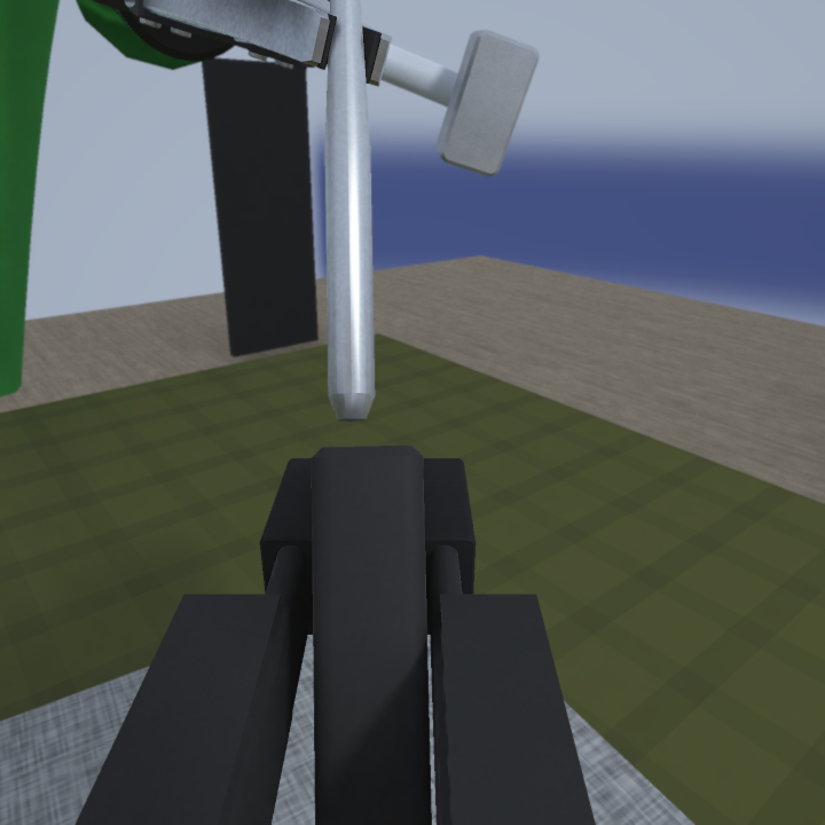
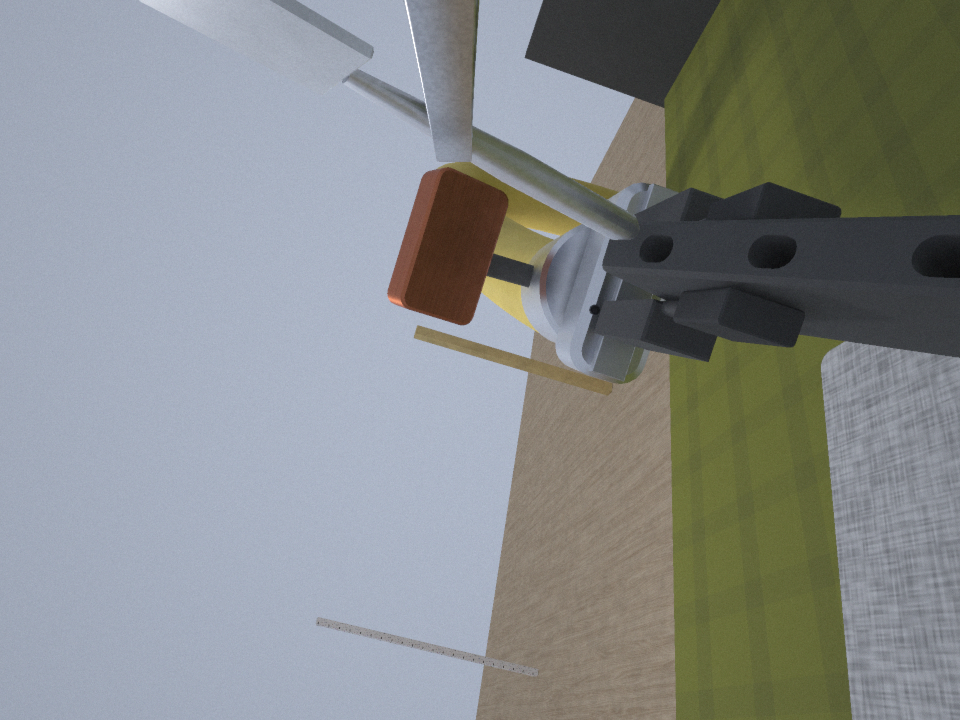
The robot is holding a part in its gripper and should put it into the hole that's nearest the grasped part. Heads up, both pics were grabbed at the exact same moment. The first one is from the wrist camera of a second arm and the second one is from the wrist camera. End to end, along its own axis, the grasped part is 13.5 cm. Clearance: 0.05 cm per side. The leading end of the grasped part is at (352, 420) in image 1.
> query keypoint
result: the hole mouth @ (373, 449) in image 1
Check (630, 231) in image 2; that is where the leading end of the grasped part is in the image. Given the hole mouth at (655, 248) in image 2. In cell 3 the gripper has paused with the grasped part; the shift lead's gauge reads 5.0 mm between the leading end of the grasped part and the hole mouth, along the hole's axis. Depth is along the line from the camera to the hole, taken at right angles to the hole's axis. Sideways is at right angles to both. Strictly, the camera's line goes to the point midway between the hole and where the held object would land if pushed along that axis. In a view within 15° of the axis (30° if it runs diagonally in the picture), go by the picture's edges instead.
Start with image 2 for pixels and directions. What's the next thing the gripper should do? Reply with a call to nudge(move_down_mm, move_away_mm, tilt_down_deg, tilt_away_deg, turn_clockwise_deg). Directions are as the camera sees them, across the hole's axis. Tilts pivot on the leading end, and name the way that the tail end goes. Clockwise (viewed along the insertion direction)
nudge(0.7, -8.0, 0, 0, 3)
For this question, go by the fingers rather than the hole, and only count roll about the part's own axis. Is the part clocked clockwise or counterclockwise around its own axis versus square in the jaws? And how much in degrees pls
27° clockwise
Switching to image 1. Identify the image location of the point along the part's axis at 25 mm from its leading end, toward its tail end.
(349, 276)
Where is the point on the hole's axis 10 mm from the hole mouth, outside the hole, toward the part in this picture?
(372, 394)
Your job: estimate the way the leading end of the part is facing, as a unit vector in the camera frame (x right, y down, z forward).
[0.02, 1.00, -0.08]
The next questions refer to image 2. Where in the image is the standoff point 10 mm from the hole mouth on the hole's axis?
(634, 236)
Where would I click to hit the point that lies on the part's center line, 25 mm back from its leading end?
(573, 200)
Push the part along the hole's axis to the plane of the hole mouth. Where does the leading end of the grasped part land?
(641, 237)
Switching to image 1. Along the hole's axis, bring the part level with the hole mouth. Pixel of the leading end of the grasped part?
(352, 449)
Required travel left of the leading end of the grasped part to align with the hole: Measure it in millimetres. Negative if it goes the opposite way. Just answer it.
-4
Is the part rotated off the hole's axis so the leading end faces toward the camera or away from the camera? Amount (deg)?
0°
